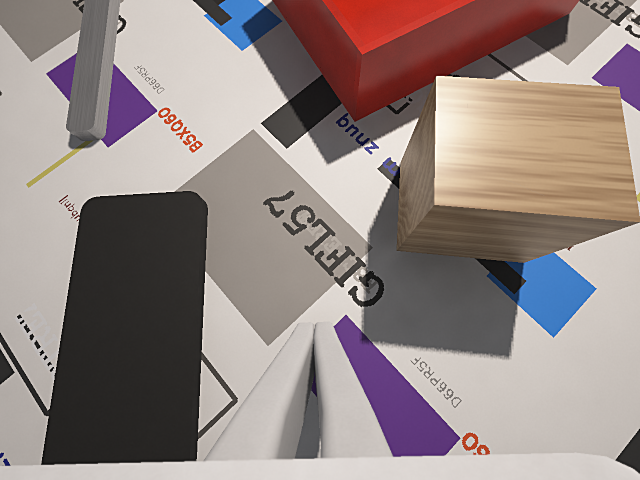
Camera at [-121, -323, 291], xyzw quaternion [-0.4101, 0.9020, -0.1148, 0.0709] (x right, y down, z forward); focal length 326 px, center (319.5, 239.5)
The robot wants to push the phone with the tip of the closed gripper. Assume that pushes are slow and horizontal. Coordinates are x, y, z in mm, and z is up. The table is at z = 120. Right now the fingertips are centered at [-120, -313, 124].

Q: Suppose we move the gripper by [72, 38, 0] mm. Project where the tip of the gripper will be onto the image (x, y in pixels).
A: [170, 281]

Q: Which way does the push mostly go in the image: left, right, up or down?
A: left

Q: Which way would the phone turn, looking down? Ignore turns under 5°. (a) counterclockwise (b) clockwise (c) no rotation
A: a
